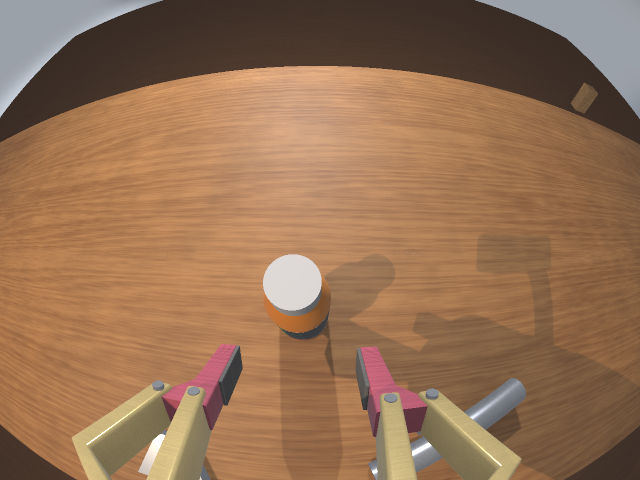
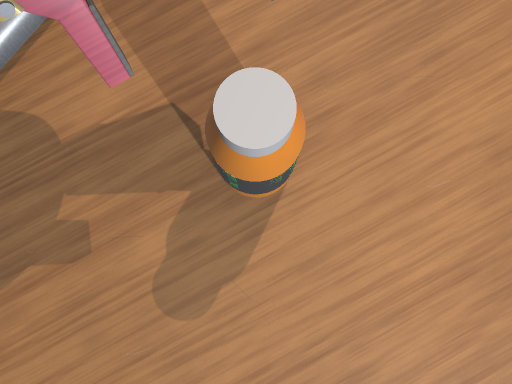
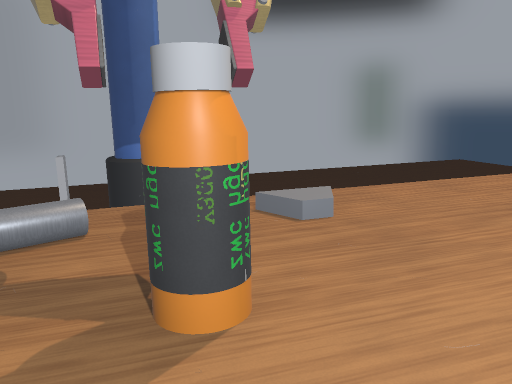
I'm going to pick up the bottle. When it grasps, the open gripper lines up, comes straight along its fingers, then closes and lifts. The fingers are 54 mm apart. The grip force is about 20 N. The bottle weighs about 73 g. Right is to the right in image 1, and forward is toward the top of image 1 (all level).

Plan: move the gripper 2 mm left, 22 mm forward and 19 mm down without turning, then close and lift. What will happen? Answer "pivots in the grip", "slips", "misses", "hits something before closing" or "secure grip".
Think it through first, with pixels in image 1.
Open fingertips: (249, 319) and (347, 320)
Their height above the table: 72 mm
Way in: clear.
The fingers overlap it by 8 mm from their tips.
They meet a corner or a slope.
That's too steep for friction to hold.
Answer: slips
